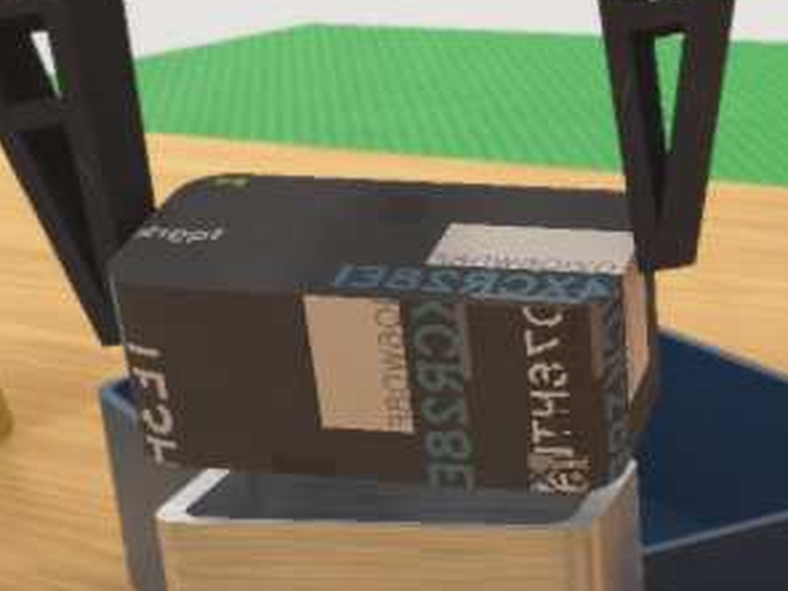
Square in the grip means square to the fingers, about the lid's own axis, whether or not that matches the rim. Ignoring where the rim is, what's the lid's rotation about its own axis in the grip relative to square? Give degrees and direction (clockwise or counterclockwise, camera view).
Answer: 4.7° clockwise
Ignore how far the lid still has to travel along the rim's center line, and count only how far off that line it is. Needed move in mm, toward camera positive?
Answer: 5 mm
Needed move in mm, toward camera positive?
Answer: 5 mm
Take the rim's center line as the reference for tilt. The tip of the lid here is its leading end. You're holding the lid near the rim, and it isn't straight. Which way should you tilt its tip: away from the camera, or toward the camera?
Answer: toward
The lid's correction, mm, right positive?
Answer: -2 mm
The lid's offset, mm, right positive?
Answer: 2 mm
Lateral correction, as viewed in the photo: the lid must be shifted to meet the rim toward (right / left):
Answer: Left
